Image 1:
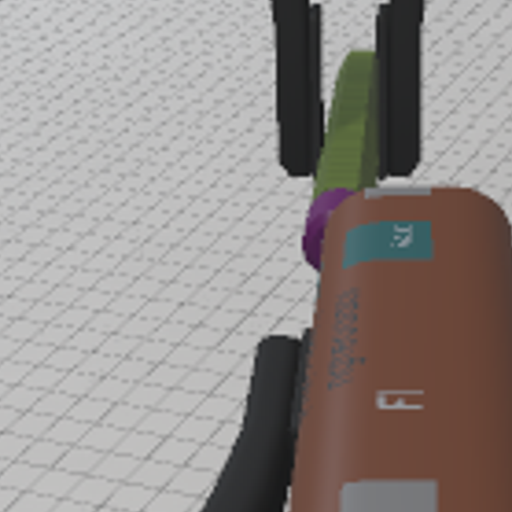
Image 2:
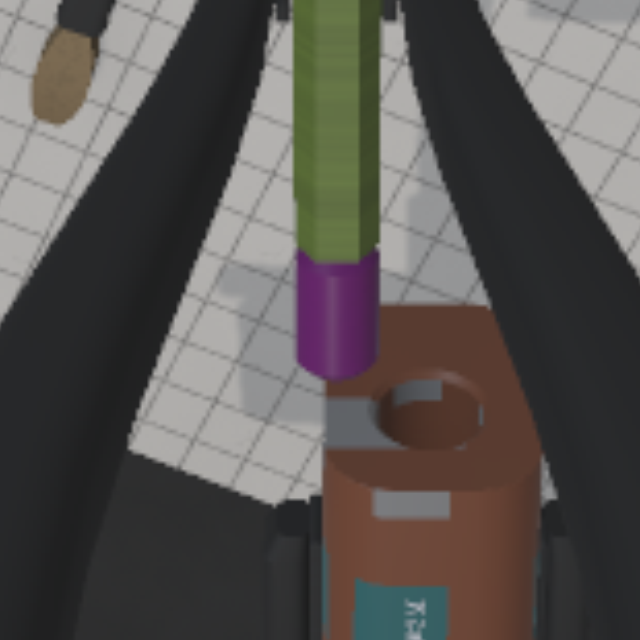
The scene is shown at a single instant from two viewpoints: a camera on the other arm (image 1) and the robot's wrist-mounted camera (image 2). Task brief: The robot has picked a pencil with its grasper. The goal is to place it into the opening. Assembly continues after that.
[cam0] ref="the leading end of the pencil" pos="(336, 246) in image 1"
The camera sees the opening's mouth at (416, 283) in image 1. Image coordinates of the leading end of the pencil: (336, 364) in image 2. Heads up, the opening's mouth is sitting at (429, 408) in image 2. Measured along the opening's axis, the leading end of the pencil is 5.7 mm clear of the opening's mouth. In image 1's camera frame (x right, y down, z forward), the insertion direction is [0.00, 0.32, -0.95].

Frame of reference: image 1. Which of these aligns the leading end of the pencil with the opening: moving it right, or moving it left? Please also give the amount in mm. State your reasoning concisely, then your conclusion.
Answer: Leading end at (336, 246), opening at (416, 283)
Gap along the axis ≈ 5.7 mm
Pushed straight in, it lands at (334, 268)
Its miss has a component of 82.9 px left
Scale that way ≈ 10.33 px/mm
Offset = 82.9 / 10.33 = 8.0 mm
=> right, 8.0 mm

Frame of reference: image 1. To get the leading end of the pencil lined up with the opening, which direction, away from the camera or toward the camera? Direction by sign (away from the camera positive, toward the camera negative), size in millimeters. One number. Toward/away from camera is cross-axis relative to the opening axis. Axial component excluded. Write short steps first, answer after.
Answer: Image 1: leading end at (336, 246), opening at (416, 283)
Image 2: leading end at (336, 364), opening at (429, 408)
Let g be the gap along the axis, d the offset away from image 1's camera, and s the offset to the right in image 1
s ≈ -8.0 mm
In image 1 it looks 3.6 mm out along the axis: 0.39 g - 0.92 d - 0.05 s = 3.6
In image 2 it looks 3.2 mm out along the axis: 0.78 g + 0.62 d + 0.07 s = 3.2
Solving: g = 5.7 mm, d = -1.1 mm
=> 1.1

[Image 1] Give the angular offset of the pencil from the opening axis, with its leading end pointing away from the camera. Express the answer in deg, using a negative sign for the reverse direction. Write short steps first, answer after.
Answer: Leading end at (336, 246)
50 mm back along its center line: (352, 139)
If it were straight, that would be at (353, 98)
The difference has a component of 41.0 px away from the camera
At about 7.64 px/mm, that's 41.0 / 7.64 = 5.4 mm
Its back end leans asin(5.4 / 50) = 6° that way, so its leading end points toward the camera
=> -6
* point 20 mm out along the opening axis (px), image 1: (417, 210)
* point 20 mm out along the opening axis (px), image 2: (434, 206)
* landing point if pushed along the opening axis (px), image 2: (336, 420)
